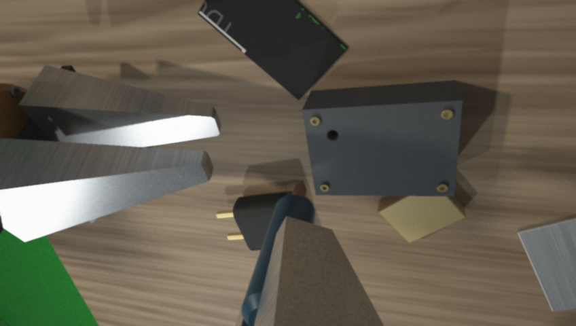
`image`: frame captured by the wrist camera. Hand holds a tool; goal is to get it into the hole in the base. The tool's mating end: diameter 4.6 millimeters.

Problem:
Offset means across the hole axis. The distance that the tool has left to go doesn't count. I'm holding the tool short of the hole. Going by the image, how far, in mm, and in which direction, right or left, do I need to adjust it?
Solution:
6.5 mm, right

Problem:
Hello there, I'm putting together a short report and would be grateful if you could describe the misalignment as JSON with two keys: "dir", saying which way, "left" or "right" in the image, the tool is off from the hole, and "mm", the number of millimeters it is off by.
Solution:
{"dir": "left", "mm": 6.5}

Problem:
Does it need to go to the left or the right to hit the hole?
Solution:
right

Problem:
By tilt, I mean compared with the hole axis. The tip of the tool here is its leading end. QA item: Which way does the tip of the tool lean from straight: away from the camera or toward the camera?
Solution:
The tip leans 10° away from the camera.

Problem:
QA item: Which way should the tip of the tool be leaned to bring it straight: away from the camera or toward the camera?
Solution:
The tip should be leaned 10° toward the camera.

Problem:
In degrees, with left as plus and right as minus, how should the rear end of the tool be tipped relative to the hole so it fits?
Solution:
+3°

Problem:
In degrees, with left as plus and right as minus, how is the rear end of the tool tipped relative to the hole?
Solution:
-3°

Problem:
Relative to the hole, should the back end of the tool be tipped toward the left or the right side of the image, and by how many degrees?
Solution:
Toward the left side, 3 degrees

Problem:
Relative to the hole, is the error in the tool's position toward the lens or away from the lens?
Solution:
Toward the lens

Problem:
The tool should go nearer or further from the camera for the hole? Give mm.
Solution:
Further, 2.7 mm.

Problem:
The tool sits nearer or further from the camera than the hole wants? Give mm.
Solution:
Nearer, 2.7 mm.
